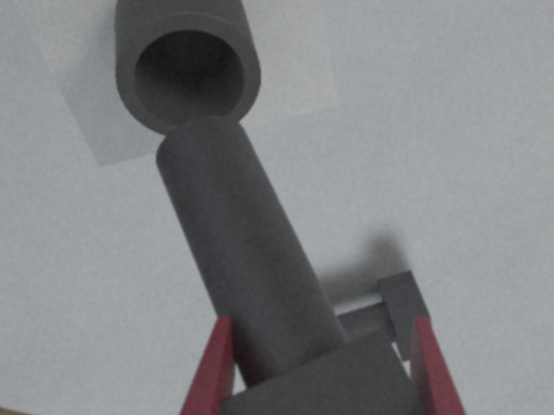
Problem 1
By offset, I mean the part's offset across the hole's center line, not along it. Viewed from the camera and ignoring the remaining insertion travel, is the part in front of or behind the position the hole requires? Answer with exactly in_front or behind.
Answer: behind

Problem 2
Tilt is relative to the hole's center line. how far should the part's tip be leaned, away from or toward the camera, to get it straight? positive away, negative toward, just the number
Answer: +13°

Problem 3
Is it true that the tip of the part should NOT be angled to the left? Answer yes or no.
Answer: yes

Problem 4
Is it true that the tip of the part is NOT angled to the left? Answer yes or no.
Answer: no

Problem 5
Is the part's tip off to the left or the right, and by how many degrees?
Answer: The left, 12°
